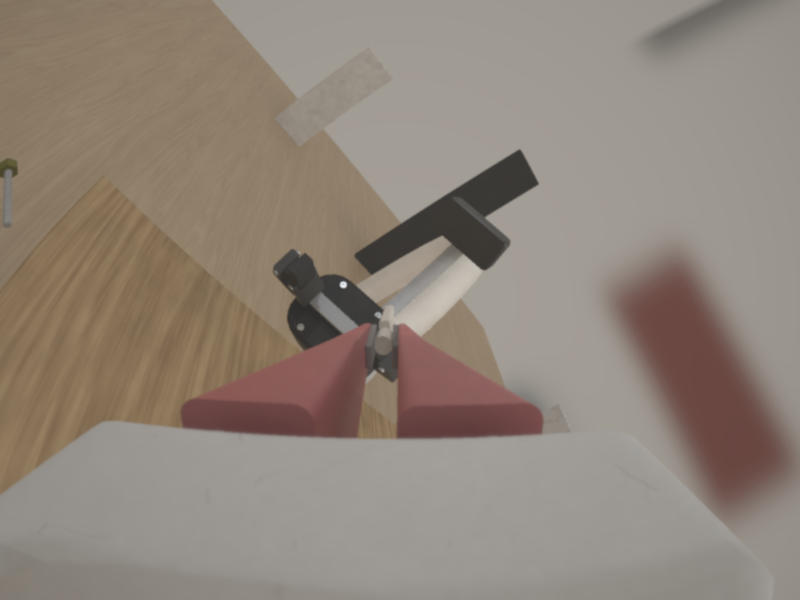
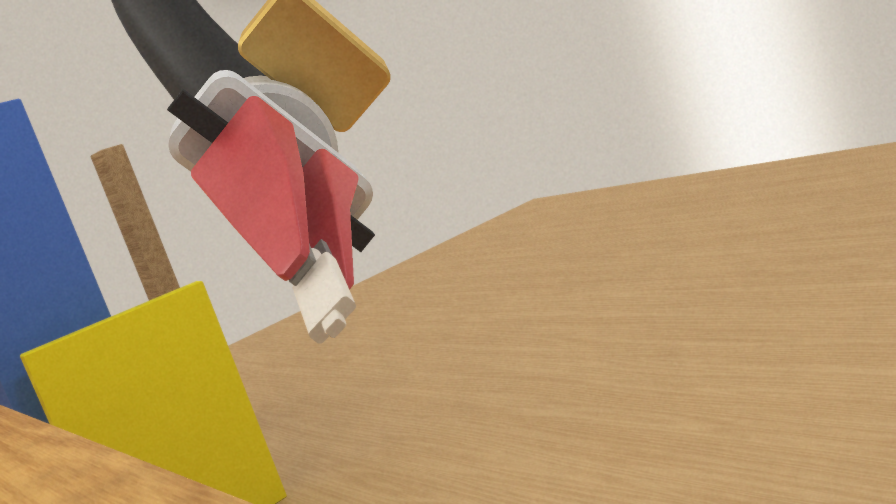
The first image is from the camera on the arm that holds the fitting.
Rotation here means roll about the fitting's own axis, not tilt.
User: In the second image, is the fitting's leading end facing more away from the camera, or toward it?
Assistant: Toward
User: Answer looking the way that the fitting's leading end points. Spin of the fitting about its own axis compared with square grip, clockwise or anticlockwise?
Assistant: Anticlockwise
